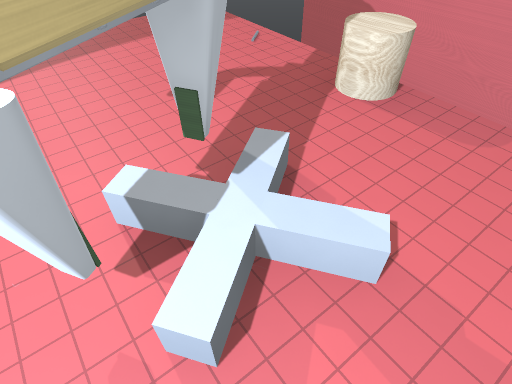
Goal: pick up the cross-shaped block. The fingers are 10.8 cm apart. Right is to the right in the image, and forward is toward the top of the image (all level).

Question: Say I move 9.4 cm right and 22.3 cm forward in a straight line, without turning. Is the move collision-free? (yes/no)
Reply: no
